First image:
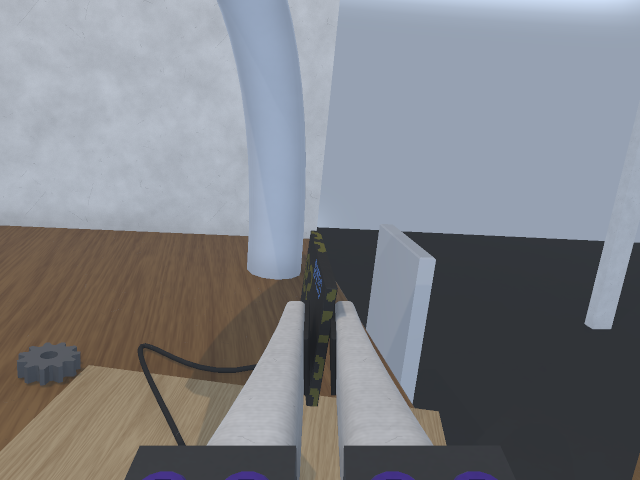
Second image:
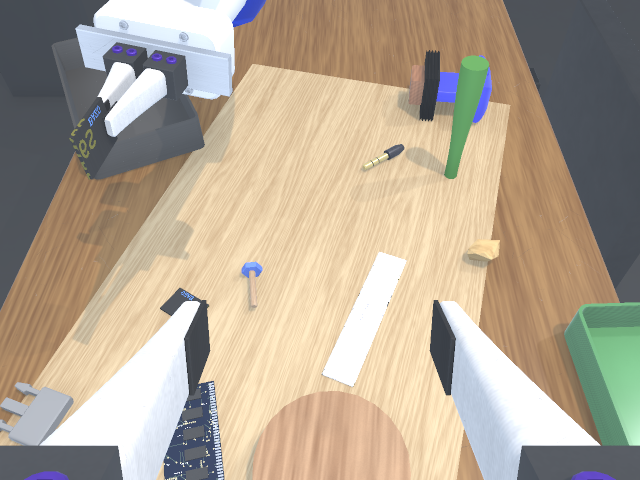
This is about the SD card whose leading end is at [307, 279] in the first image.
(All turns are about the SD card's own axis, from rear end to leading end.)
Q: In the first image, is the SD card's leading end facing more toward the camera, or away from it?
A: Away
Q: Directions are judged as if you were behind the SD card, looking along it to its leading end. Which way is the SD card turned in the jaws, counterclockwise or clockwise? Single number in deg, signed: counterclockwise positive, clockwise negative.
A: -8
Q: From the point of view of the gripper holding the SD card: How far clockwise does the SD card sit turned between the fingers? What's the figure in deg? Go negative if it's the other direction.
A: 8
